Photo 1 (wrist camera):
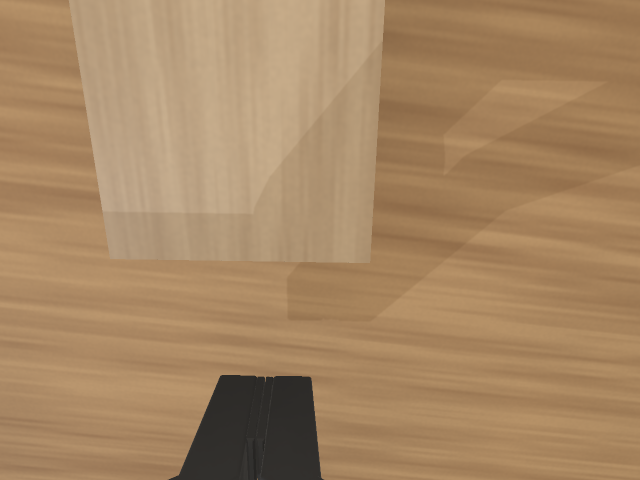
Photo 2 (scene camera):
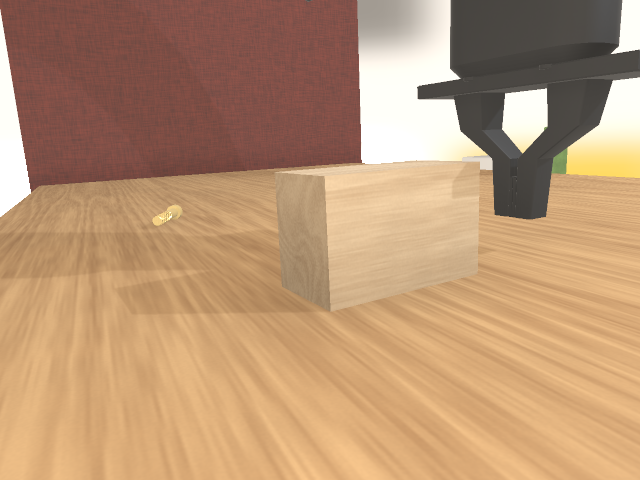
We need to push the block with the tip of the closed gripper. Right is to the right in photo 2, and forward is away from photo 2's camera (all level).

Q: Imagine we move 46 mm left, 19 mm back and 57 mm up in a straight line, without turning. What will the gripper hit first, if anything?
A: Nothing
